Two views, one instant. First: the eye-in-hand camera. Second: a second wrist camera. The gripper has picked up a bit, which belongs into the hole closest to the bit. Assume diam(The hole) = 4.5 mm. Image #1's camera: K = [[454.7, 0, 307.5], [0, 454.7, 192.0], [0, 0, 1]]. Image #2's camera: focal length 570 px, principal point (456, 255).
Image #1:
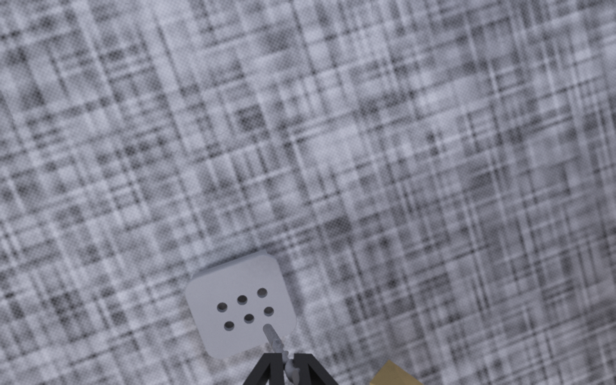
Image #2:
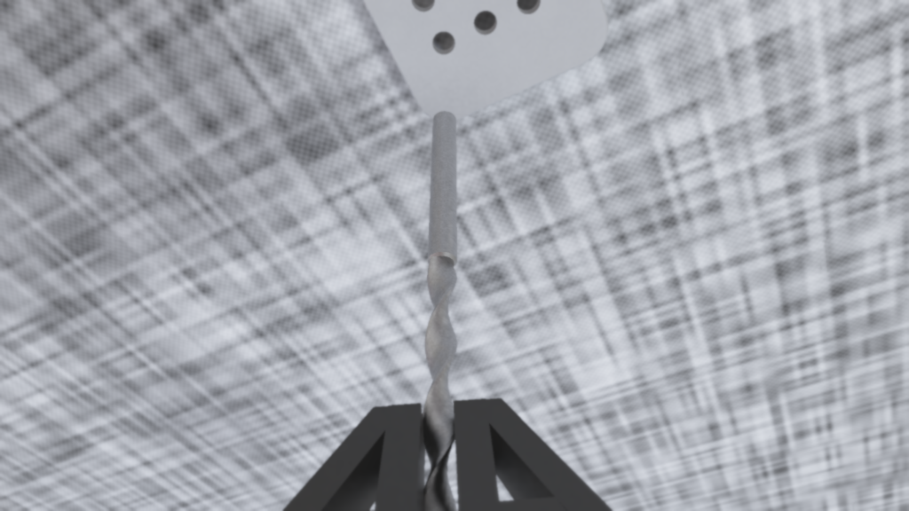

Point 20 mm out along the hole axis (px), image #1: (264, 310)
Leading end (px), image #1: (267, 328)
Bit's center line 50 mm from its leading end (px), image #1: (289, 365)

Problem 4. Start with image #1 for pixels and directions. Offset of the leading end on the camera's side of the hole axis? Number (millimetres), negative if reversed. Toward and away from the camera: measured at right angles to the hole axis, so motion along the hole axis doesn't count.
0.1

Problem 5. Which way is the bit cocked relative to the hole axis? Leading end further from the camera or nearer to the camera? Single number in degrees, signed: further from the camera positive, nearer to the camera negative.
13.1

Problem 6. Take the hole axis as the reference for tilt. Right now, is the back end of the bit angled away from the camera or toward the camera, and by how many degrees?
Toward the camera, 13.1 degrees
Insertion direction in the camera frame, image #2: [-0.02, -0.60, 0.80]
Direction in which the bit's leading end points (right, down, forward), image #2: [0.00, -0.78, 0.63]
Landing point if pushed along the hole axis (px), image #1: (262, 292)
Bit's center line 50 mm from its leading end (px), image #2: (439, 462)
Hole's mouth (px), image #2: (443, 43)
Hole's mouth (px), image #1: (262, 292)
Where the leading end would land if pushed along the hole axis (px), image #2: (443, 43)

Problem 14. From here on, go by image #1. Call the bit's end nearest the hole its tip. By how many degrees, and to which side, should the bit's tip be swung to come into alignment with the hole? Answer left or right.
4.3 degrees, right
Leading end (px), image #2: (444, 119)
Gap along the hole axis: 36.5 mm
